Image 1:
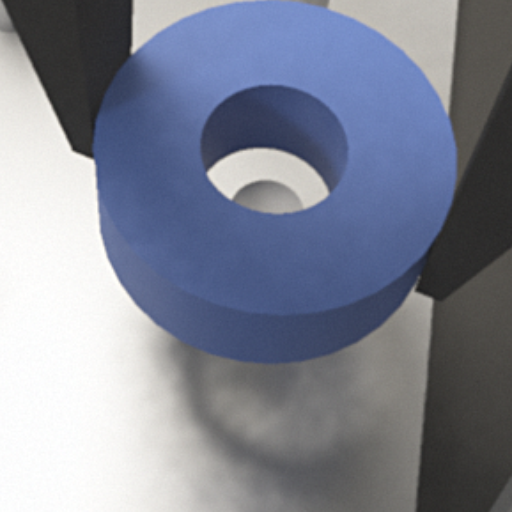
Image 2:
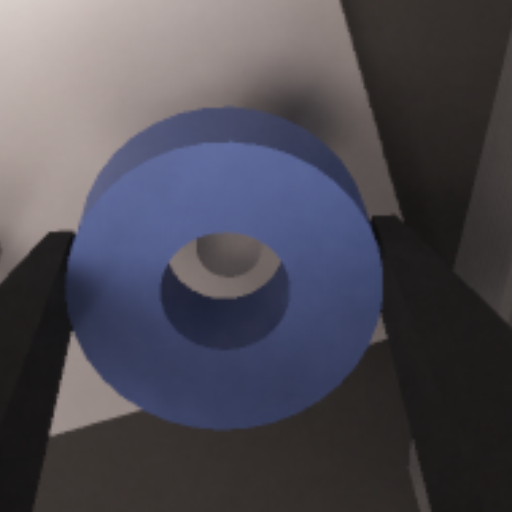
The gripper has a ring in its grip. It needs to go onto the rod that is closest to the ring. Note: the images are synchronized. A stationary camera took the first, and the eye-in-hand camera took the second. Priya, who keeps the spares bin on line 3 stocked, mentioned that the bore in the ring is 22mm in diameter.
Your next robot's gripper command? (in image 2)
It's lined up and straight, so guide it straight on.
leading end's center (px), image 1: (263, 207)
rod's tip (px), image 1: (266, 213)
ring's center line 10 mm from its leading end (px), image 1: (268, 178)
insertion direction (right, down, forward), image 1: [0.01, 0.46, 0.89]
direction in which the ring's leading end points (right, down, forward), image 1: [0.01, 0.46, 0.89]
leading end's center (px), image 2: (224, 244)
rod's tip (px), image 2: (229, 247)
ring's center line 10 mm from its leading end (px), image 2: (225, 267)
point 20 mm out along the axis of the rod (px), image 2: (230, 296)
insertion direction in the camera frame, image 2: [-0.04, -0.32, 0.95]
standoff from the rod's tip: 0.2 mm
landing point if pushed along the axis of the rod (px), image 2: (224, 244)
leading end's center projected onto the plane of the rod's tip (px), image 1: (263, 208)

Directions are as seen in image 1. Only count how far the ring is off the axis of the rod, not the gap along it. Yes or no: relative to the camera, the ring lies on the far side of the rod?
Yes

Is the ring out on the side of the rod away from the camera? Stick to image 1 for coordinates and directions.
Yes
